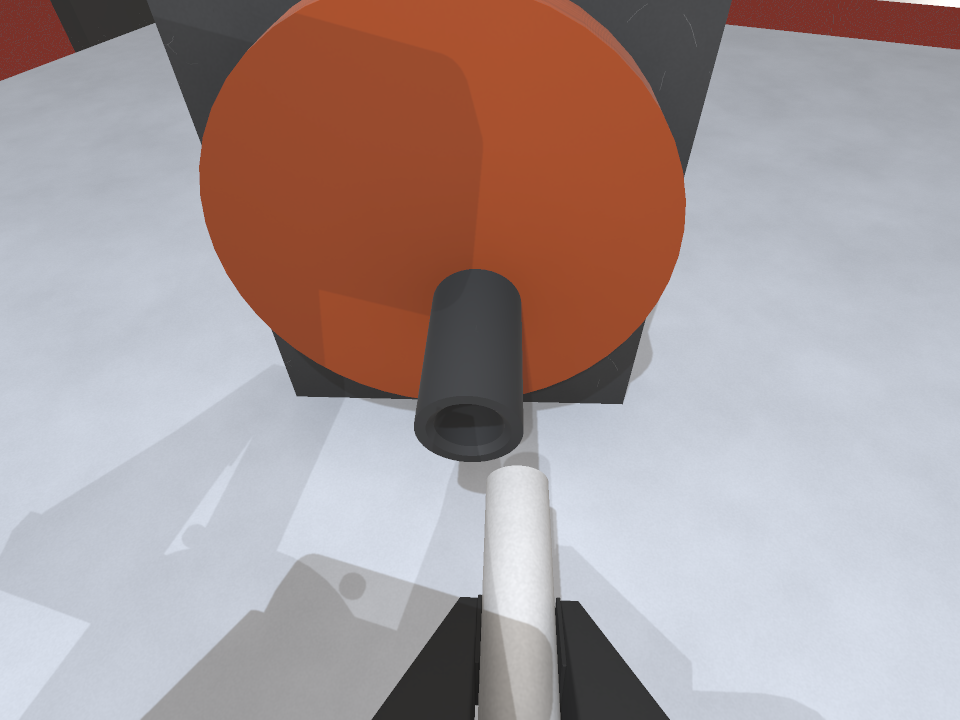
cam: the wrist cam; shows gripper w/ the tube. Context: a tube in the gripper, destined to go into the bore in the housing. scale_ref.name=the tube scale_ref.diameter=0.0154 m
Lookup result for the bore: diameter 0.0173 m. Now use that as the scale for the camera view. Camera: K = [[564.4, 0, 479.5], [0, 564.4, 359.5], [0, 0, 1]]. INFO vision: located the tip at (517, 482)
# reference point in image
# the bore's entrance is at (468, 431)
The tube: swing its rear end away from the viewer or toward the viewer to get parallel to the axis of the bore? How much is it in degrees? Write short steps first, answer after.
Tip at (517, 482)
30 mm back along its center line: (518, 606)
If it were straight, that would be at (518, 606)
The difference has a component of 0.1 px away from the viewer
At about 1.8 px/mm, that's 0.1 / 1.8 = 0.1 mm
Its rear end leans asin(0.1 / 30) = 0° that way
Answer: 0°
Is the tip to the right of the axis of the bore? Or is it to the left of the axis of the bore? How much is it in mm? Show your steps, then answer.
Tip at (517, 482), bore at (468, 431)
Gap along the axis ≈ 6.5 mm
Pushed straight in, it lands at (517, 460)
Its miss has a component of 49.2 px to the right
Scale that way ≈ 4.02 px/mm
Offset = 49.2 / 4.02 = 12.2 mm
Answer: Right, 12.2 mm
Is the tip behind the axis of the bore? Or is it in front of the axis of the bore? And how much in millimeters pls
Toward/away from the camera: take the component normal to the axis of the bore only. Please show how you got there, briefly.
Tip at (517, 482), bore at (468, 431)
Gap along the axis ≈ 6.5 mm
Pushed straight in, it lands at (517, 460)
Its miss has a component of 27.6 px away from the viewer
Scale that way ≈ 2.34 px/mm
Offset = 27.6 / 2.34 = 11.8 mm
Answer: Behind, 11.8 mm
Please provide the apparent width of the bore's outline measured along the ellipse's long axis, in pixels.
71 px
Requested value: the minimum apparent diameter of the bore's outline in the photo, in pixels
43 px
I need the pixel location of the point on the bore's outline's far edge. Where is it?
(469, 451)
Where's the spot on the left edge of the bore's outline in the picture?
(433, 430)
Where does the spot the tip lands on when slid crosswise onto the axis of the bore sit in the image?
(467, 453)
